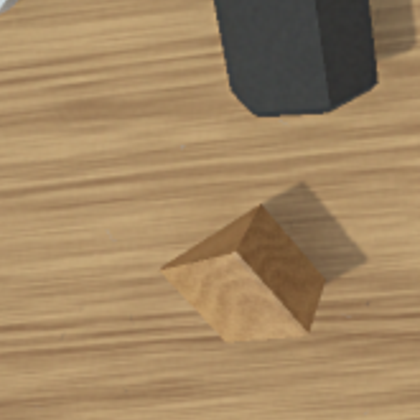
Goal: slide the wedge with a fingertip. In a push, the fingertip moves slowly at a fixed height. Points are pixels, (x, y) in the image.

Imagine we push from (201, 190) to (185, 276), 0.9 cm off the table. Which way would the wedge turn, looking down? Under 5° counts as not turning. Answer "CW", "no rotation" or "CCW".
CCW
